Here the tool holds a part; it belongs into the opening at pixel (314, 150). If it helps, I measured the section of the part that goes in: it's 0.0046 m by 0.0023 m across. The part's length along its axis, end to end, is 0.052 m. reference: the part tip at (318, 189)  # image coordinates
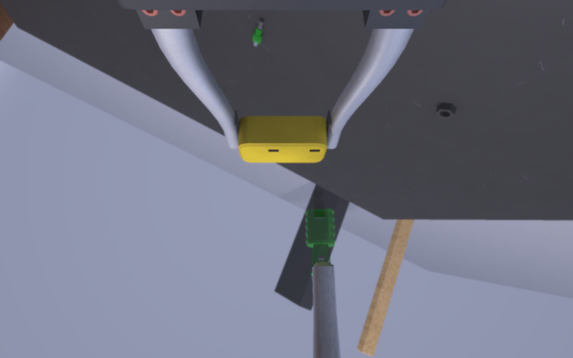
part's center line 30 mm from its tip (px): (321, 254)
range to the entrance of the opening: 16.8 cm
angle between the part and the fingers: 0 degrees
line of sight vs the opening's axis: 68 degrees
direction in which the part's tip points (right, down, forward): [0.02, -0.89, 0.46]
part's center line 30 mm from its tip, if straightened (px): (320, 256)
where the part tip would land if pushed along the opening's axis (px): (317, 144)
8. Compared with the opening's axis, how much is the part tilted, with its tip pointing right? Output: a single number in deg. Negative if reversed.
0
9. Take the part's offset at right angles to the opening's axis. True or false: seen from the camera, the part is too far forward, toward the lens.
True
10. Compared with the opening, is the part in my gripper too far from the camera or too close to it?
It's too close to the camera.
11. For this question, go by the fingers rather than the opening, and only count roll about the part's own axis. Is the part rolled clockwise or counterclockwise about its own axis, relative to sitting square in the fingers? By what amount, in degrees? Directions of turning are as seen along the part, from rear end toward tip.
Unclear from this view: probably between 12 degrees clockwise and 35 degrees counterclockwise. A closer look or another angle would help.
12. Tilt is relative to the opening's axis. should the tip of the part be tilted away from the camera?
no
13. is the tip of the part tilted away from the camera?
yes
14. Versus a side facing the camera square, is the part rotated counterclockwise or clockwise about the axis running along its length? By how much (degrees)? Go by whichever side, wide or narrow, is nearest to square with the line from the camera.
Unclear from this view: probably between 32 degrees clockwise and 14 degrees counterclockwise. I'd look again from closer, or from another side.
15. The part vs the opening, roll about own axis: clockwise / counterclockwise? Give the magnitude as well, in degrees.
Unclear from this view: somewhere between 5 degrees clockwise and 42 degrees counterclockwise. A closer look or another angle would help.
